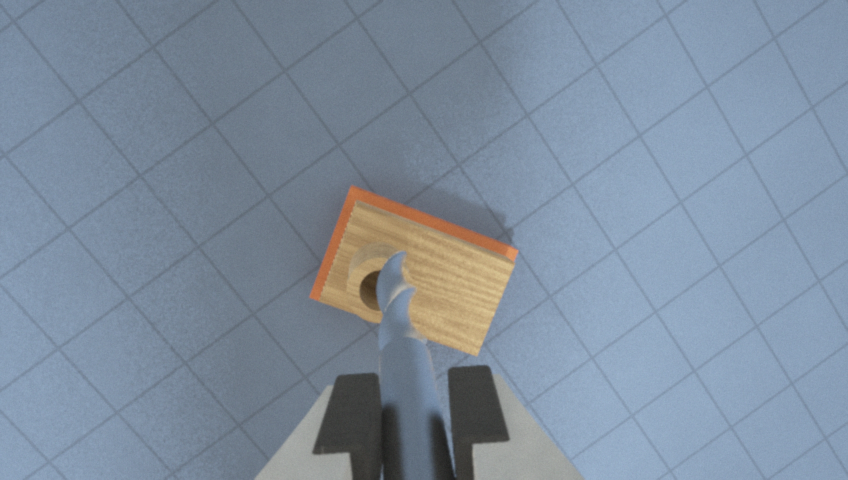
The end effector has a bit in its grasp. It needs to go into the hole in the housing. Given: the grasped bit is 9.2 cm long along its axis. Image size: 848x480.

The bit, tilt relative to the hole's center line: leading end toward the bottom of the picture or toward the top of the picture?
up

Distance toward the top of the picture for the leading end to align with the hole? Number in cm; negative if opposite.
-0.8

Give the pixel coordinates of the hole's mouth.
(380, 290)

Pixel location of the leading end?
(393, 264)

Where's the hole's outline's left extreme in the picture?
(359, 291)

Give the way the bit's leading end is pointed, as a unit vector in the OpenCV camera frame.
[-0.09, -0.32, 0.94]

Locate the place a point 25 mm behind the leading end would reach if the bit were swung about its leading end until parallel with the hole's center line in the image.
(398, 284)
